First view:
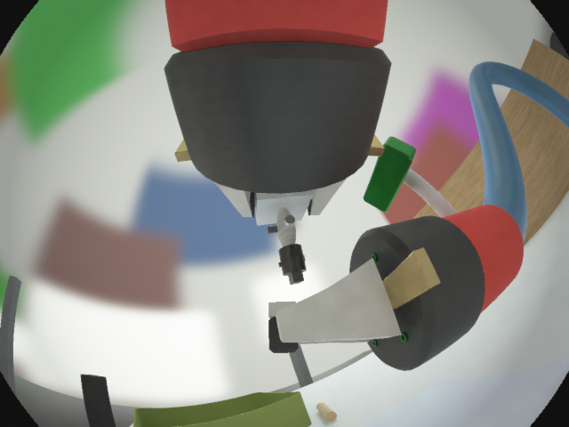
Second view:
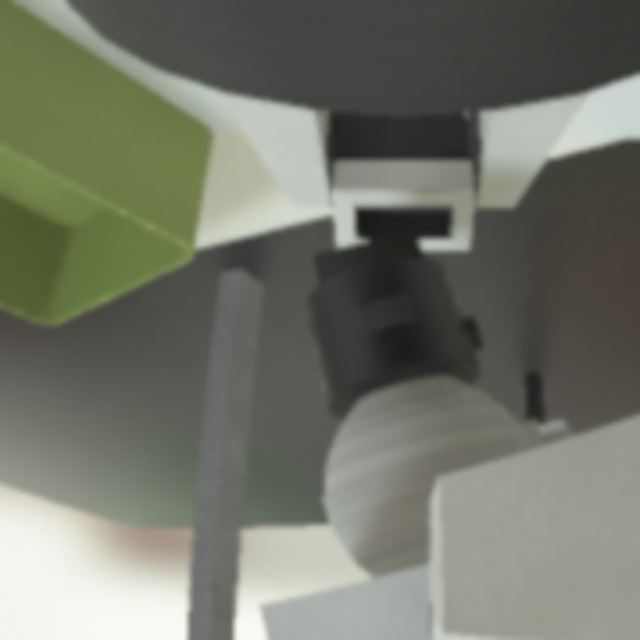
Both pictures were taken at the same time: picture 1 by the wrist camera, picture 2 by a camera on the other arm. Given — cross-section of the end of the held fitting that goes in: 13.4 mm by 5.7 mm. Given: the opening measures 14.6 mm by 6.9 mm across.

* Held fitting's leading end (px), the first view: (296, 283)
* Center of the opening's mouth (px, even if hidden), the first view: (282, 306)
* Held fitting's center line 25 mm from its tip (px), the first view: (288, 240)
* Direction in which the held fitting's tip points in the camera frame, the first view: [0.18, 0.90, -0.41]
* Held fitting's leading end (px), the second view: (366, 253)
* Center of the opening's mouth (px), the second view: (403, 223)
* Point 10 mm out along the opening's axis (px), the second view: (403, 273)
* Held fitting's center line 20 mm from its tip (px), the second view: (404, 390)
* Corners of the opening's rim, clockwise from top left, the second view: (352, 206), (454, 206), (452, 239), (355, 239)
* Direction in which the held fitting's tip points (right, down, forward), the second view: [-0.26, -0.74, 0.62]
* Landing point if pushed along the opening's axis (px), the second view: (370, 181)
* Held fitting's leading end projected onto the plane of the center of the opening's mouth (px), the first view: (298, 307)
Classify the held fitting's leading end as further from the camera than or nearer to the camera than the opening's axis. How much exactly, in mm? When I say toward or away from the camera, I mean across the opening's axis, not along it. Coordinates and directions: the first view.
5 mm further
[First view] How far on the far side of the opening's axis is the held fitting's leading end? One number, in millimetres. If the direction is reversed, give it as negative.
5
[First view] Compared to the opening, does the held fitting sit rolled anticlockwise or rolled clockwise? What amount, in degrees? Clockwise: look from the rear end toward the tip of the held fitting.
6° anticlockwise
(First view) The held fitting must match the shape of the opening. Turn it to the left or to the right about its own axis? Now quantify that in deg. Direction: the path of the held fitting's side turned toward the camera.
6° left
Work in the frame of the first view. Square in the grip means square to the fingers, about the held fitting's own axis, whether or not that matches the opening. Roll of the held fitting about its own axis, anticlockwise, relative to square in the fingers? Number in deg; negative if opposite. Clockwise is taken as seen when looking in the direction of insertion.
7
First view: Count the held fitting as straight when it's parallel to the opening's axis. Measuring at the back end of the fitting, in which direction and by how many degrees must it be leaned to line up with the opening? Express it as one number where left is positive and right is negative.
-8°
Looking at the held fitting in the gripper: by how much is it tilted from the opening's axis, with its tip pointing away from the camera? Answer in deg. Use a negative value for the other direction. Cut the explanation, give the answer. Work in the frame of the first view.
14
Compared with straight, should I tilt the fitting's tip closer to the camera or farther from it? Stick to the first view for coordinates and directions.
Closer to the camera.
